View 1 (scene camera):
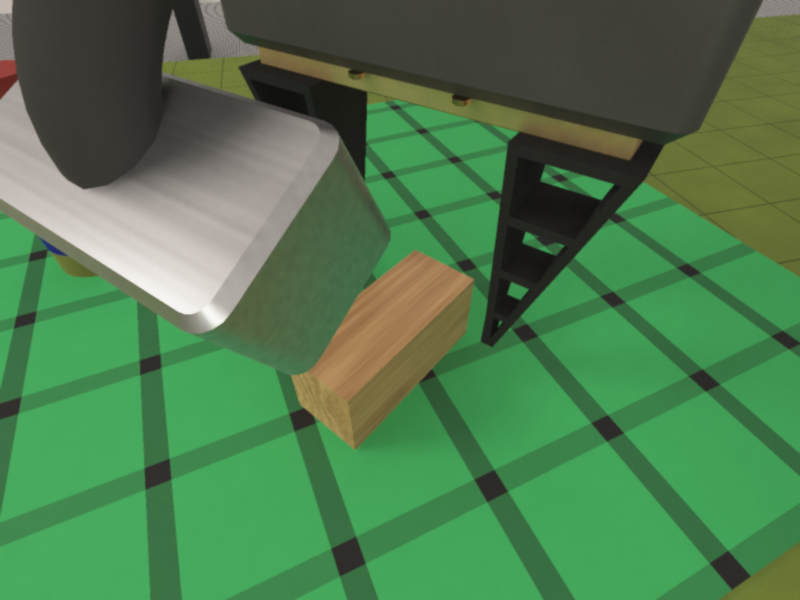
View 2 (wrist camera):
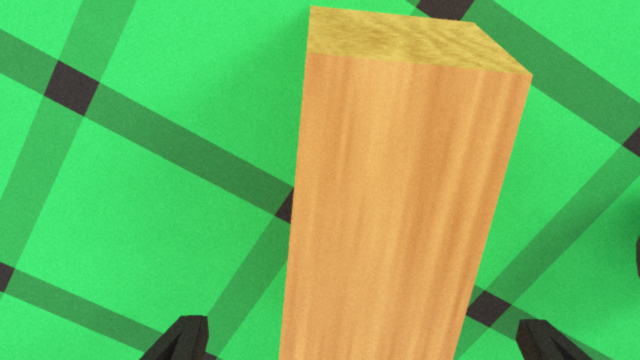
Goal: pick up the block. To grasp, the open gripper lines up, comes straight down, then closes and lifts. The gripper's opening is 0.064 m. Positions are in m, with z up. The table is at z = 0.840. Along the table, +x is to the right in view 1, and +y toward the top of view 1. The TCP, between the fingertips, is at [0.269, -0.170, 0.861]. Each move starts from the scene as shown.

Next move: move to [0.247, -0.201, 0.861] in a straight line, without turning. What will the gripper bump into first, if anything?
Nothing

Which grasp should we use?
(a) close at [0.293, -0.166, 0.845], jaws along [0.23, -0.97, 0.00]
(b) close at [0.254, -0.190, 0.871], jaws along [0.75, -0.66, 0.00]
(b)

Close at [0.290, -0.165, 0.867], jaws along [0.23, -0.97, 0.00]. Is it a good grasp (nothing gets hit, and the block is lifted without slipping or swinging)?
No
